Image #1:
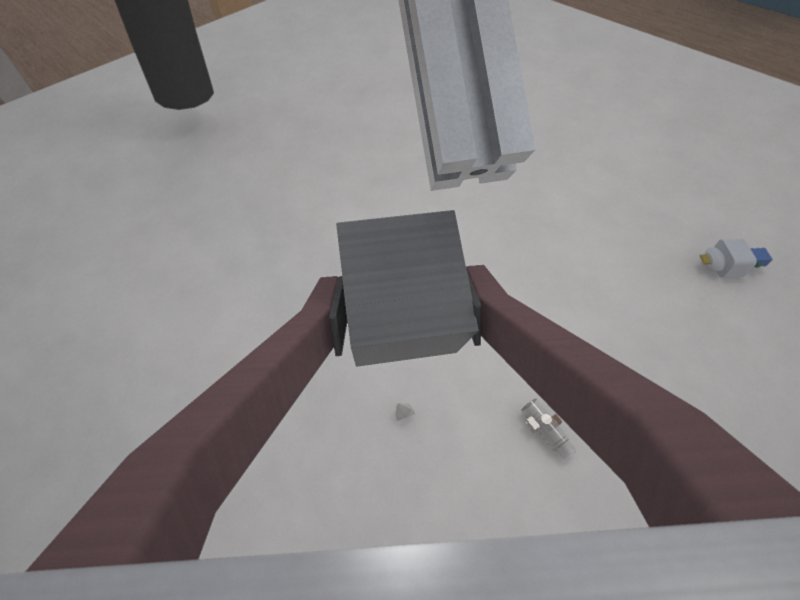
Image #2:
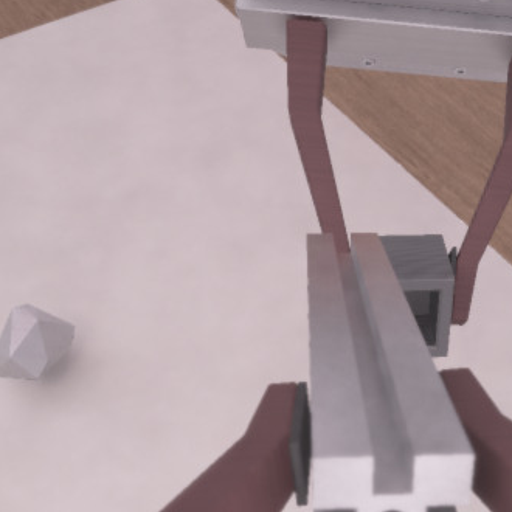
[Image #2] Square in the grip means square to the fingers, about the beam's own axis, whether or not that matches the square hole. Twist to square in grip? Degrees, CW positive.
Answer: -5°
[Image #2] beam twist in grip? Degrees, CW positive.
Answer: +5°
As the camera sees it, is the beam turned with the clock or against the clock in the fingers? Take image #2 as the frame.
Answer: with
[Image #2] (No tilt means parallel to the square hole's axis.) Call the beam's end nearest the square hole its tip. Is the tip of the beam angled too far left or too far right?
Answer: Too far left
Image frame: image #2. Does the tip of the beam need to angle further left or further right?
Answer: Further right
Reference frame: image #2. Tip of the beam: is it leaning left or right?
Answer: Left.
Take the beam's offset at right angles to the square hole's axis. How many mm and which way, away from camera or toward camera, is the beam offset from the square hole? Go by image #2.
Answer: 23.7 mm toward the camera.
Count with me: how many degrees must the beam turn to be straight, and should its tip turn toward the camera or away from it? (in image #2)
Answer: 13 degrees, toward the camera.
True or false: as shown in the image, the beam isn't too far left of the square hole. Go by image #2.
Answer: False
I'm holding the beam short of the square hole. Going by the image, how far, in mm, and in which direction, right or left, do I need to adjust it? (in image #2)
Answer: 17.3 mm, right
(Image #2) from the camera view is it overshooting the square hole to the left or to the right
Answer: to the left
